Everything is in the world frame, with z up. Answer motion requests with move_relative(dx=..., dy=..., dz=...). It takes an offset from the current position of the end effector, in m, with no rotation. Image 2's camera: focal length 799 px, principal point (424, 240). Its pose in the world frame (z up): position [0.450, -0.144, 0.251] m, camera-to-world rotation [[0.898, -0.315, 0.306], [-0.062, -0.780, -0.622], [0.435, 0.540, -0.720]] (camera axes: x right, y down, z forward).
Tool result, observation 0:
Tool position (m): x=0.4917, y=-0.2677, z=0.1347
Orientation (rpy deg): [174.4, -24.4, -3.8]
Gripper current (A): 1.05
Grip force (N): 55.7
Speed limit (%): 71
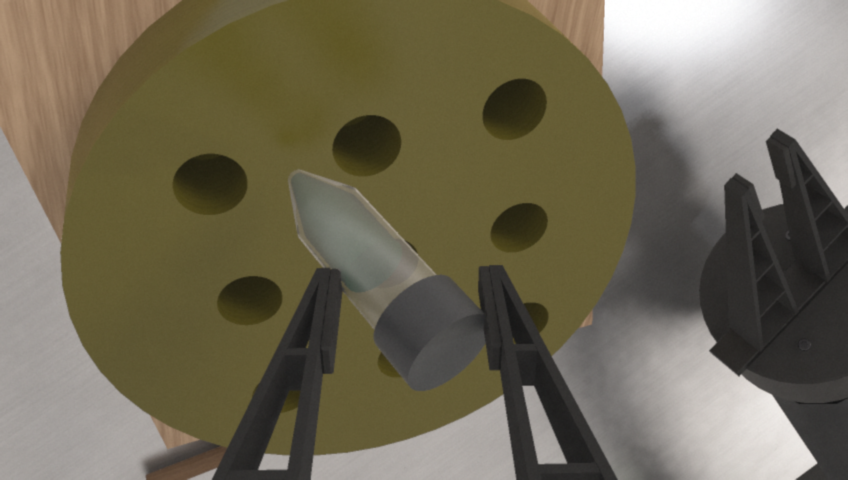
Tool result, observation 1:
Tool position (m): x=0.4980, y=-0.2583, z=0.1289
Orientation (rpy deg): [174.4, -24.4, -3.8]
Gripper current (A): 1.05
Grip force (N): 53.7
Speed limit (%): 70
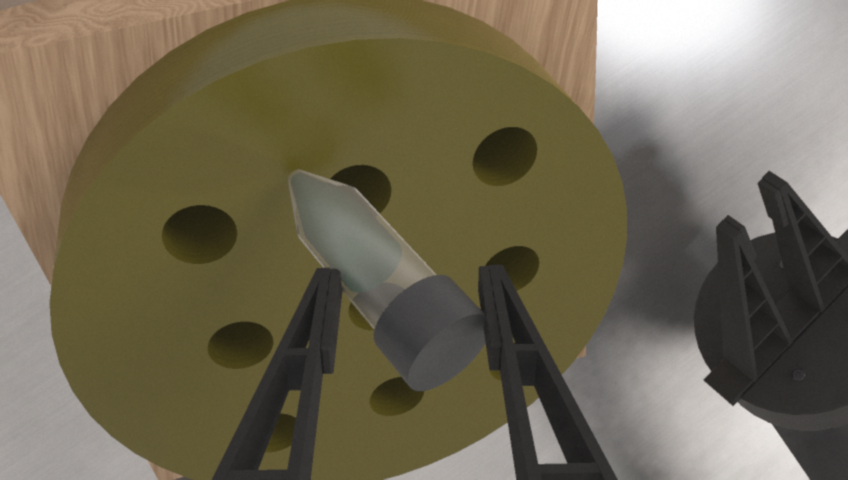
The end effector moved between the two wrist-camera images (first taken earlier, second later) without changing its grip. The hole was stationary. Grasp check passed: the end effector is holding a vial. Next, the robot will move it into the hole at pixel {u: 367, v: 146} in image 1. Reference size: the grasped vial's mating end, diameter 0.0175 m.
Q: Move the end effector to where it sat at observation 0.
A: move_relative(dx=-0.0063, dy=-0.0094, dz=0.0058)
